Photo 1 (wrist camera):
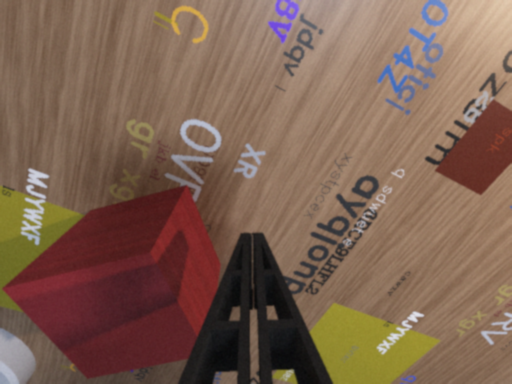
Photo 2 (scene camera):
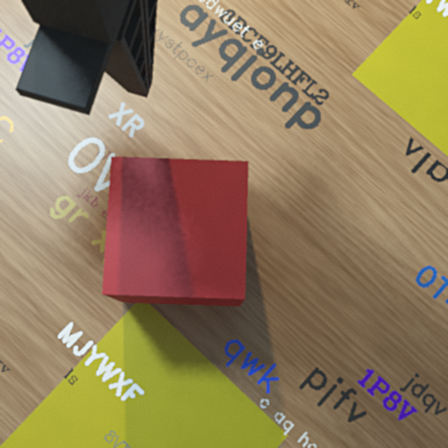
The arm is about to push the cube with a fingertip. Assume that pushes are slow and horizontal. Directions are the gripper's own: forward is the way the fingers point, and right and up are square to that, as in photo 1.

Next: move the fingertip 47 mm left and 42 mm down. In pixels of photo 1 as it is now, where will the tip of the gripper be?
(151, 319)

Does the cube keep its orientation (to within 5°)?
No.
